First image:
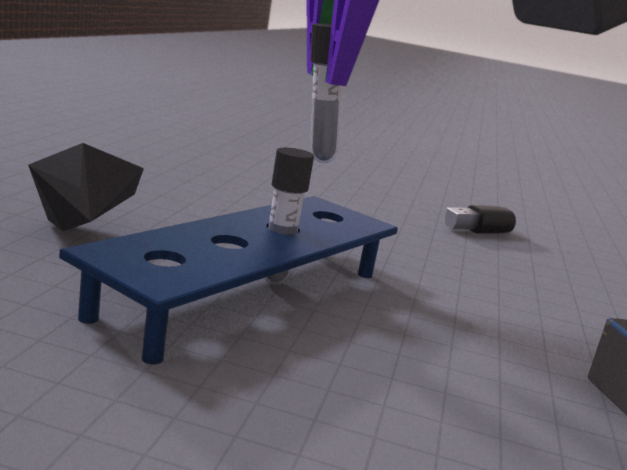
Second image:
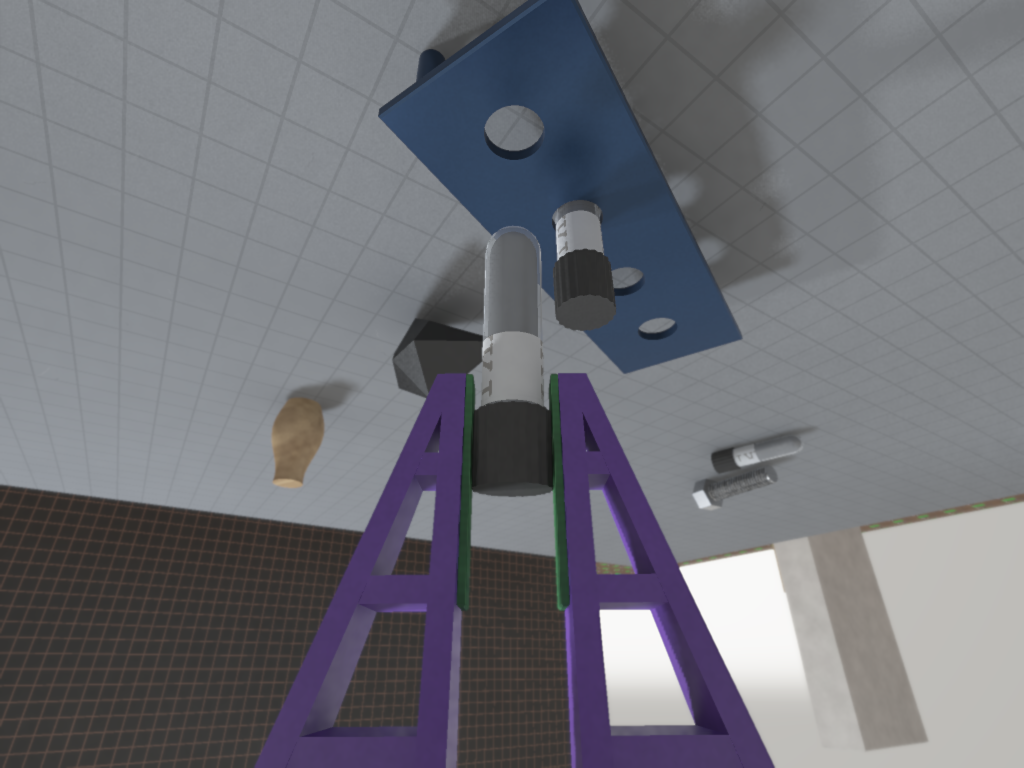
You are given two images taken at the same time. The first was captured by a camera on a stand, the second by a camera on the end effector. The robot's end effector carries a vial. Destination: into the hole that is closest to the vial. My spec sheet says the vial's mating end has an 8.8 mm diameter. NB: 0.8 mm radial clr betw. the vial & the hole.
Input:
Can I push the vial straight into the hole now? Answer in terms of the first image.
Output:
Not yet. Swing the vial's back end 7 degrees right and 2 degrees farther from the camera, pivoting on its tip. Shift the vial 4.6 mm right and 1.7 mm farther from the camera. Then slide it straight in.
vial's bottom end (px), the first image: [323, 162]
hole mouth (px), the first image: [328, 216]
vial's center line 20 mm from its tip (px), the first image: [326, 98]
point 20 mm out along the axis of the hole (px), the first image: [339, 157]
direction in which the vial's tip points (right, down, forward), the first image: [-0.05, 0.93, 0.36]
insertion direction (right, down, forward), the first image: [-0.17, 0.93, 0.32]
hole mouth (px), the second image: [514, 134]
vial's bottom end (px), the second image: [513, 232]
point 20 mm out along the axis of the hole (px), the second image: [515, 219]
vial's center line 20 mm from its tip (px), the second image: [512, 343]
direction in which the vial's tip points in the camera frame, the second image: [0.01, -0.93, 0.37]
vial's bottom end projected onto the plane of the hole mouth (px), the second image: [512, 158]
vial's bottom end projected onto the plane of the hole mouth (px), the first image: [314, 215]
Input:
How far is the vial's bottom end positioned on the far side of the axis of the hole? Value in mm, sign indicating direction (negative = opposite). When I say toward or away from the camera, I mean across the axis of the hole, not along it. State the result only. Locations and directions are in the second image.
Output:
4.8
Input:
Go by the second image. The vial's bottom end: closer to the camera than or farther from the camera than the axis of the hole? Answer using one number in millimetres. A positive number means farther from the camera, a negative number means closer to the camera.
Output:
4.8
